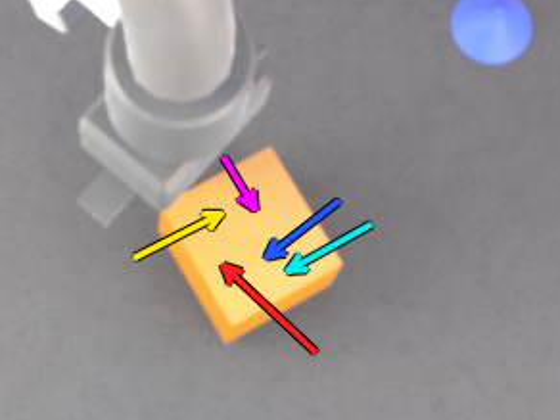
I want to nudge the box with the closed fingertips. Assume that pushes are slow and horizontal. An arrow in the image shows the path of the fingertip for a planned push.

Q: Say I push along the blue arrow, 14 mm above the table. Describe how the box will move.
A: It slides, and turns clockwise by about 20° (seen from above).
